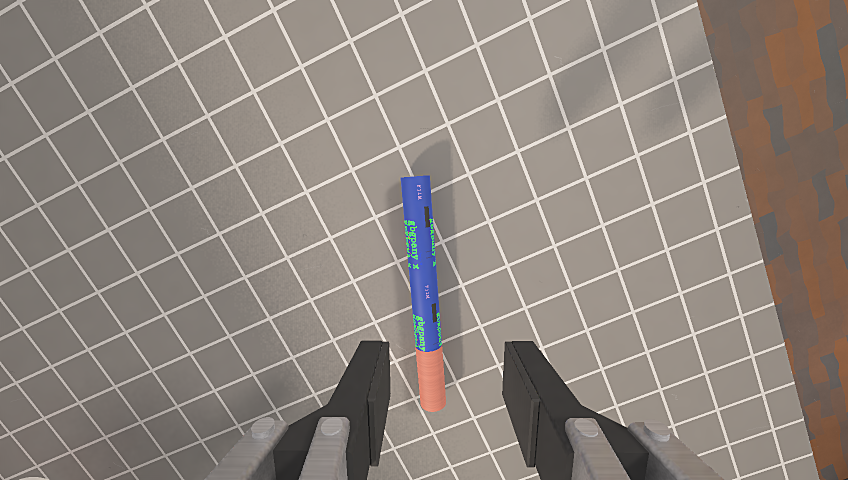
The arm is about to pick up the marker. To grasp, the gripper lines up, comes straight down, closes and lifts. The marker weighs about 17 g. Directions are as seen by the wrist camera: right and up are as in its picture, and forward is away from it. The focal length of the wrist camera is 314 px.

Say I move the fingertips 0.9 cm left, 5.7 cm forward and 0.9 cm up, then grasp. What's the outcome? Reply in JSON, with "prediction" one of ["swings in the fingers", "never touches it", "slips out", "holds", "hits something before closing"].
{"prediction": "never touches it"}

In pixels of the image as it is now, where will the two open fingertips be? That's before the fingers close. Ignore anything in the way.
[385, 308] and [459, 308]

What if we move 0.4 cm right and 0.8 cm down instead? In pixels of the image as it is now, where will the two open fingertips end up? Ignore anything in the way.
[402, 389] and [515, 389]

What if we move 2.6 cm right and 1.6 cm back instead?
[470, 388] and [602, 389]

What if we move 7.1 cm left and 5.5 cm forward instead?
[268, 325] and [343, 325]

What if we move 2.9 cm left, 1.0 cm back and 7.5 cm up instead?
[297, 147] and [420, 146]

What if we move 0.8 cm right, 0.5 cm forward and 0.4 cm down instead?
[411, 372] and [519, 373]

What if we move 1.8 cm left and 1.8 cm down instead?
[338, 418] and [450, 418]

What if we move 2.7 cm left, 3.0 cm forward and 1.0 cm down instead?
[337, 364] and [425, 364]
